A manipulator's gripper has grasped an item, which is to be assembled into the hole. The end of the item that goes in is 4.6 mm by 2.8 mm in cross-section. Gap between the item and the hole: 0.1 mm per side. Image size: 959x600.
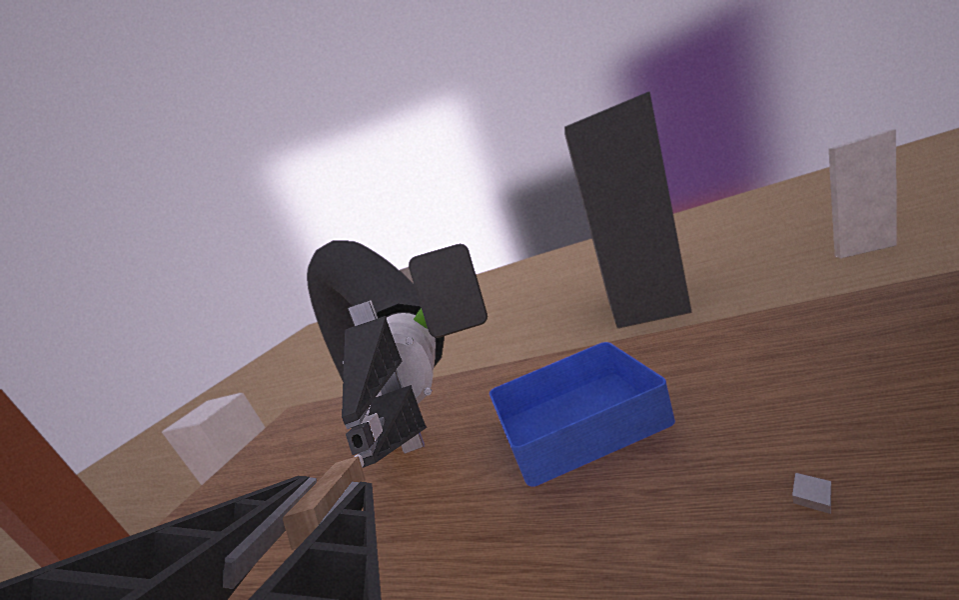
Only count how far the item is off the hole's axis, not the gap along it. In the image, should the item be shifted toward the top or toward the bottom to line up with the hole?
Toward the top
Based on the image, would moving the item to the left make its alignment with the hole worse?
No
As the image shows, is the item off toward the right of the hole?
Yes
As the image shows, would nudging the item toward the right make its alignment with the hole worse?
Yes
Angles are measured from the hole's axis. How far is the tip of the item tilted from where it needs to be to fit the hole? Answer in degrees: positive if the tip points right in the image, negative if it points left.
+4°
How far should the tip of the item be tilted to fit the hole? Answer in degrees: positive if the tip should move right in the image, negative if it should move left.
-4°
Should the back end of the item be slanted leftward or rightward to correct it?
It should be slanted rightward.
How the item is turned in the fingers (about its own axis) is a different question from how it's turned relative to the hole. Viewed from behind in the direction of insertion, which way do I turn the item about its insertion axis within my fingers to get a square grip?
Clockwise
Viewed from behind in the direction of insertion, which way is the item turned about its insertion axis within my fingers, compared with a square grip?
Anticlockwise
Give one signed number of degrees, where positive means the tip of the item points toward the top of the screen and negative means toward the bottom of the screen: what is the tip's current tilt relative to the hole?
3
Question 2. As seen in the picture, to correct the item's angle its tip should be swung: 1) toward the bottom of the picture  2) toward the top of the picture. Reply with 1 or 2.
1
